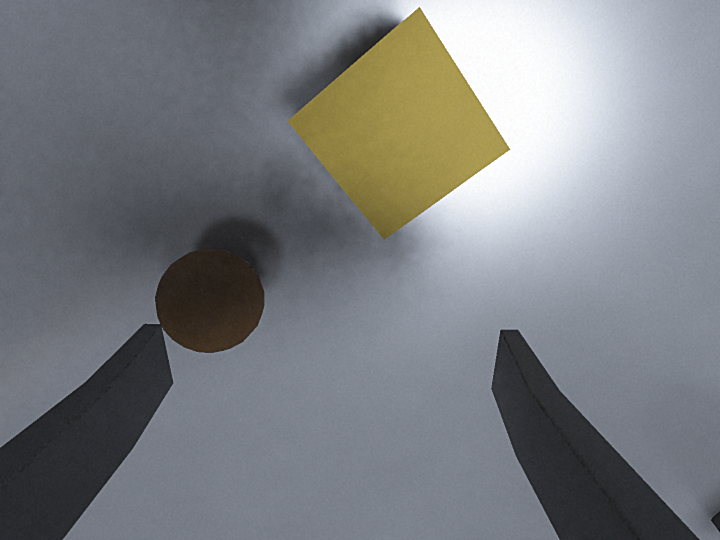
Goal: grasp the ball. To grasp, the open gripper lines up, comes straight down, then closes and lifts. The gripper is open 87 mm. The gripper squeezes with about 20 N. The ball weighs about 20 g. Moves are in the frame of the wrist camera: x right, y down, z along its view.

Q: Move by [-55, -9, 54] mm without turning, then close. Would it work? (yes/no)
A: yes

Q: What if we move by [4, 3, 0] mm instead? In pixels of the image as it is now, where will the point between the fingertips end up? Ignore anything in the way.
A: [344, 368]

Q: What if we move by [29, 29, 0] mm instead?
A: [439, 467]

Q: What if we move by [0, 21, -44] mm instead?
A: [313, 532]
